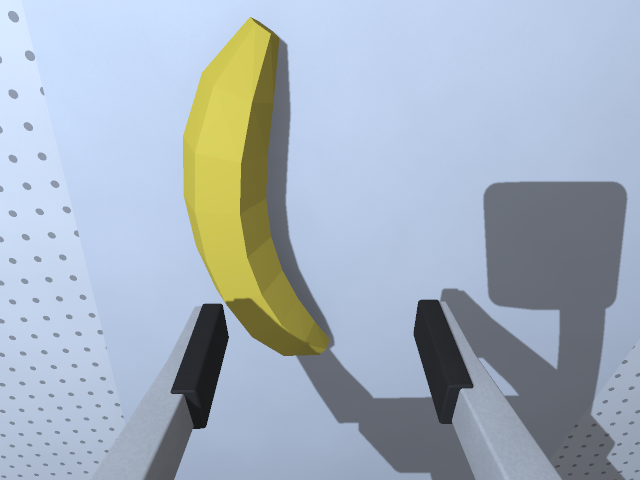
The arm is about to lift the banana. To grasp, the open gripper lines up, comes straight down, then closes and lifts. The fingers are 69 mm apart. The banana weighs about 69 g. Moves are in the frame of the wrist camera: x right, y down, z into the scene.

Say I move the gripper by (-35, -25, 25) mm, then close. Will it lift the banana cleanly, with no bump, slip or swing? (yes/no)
yes

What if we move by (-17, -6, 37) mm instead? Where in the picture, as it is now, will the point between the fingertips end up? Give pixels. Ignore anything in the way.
(284, 290)

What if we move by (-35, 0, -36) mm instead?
(193, 345)

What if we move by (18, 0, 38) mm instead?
(358, 302)

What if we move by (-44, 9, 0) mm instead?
(200, 345)
